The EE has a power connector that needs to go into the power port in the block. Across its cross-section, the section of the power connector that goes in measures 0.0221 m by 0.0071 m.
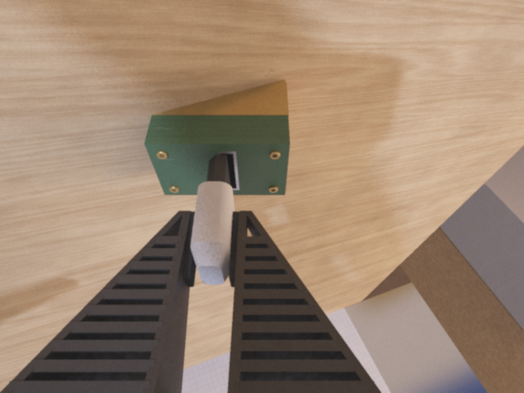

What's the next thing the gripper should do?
Move the power connector 2.2 mm right and 0.8 mm away from the camera. Then push it straight in.
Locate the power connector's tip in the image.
[220, 172]
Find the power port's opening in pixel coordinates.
[225, 172]
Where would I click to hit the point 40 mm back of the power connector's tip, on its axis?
[212, 265]
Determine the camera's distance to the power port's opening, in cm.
14.4 cm
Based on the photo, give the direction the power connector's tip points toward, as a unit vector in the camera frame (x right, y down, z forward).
[0.00, -0.82, 0.57]
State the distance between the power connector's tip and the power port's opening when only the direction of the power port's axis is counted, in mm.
1.2 mm
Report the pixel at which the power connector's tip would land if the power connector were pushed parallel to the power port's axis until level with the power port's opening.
[220, 170]
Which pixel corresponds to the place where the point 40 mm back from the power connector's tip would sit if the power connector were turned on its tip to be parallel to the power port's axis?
[212, 265]
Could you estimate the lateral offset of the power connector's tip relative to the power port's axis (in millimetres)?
2.3 mm
